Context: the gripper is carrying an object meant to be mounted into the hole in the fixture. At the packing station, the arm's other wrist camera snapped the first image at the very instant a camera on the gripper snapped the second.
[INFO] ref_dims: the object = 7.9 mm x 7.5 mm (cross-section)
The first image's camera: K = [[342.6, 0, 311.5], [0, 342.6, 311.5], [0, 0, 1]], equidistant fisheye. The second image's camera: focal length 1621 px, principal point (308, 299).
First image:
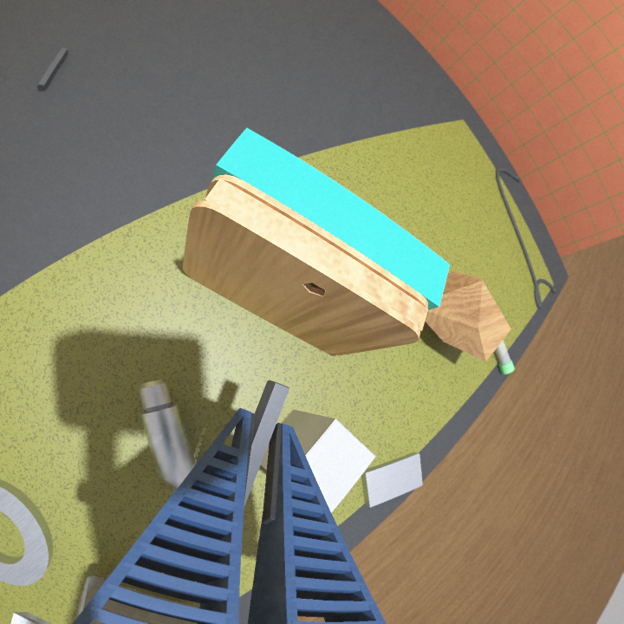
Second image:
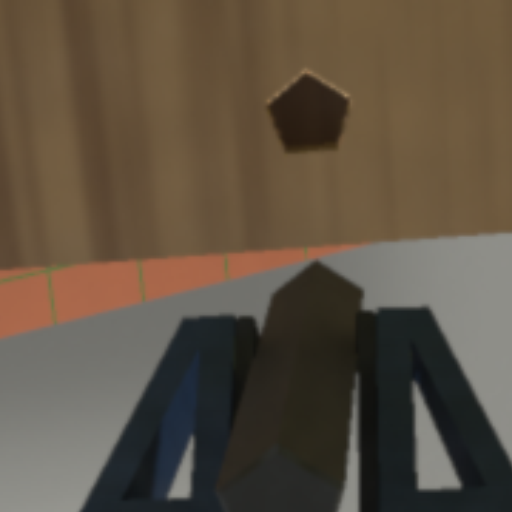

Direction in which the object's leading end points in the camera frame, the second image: [0.06, -0.28, 0.96]
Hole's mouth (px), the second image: (309, 115)
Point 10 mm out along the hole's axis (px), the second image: (310, 136)
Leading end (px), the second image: (319, 304)

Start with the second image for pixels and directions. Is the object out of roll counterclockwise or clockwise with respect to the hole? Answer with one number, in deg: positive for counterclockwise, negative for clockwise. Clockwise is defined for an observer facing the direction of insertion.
0
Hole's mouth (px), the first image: (314, 289)

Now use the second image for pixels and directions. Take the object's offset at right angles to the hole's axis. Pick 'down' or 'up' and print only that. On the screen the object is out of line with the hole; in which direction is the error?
down

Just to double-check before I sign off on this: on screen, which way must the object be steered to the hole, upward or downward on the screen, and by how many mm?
Upward, 8.2 mm

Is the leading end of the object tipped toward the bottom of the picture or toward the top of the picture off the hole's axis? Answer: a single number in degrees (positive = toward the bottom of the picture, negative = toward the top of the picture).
3

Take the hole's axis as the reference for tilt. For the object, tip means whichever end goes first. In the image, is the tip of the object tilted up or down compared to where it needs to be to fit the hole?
down

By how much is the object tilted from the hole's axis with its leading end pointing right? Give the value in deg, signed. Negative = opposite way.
4
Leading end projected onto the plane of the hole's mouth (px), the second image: (312, 190)
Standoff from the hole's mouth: 38.4 mm
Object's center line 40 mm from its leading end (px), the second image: (285, 484)
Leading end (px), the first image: (279, 384)
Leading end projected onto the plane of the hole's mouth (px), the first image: (324, 284)
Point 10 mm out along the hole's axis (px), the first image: (304, 312)

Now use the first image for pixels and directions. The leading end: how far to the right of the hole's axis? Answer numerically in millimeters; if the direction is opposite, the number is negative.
2.5

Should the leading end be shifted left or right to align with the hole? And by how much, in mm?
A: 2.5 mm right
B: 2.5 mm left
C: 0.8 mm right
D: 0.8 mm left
B

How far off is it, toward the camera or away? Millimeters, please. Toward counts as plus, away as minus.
+7.8 mm

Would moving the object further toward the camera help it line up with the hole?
No
